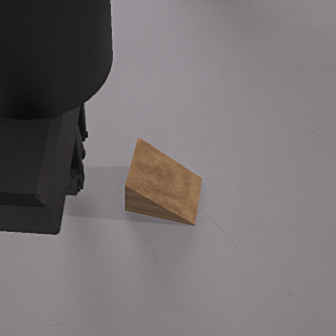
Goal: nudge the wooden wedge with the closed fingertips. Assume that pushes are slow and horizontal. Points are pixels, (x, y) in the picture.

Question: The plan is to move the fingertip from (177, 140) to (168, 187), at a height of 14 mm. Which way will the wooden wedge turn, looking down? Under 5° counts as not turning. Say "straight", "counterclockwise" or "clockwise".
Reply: clockwise
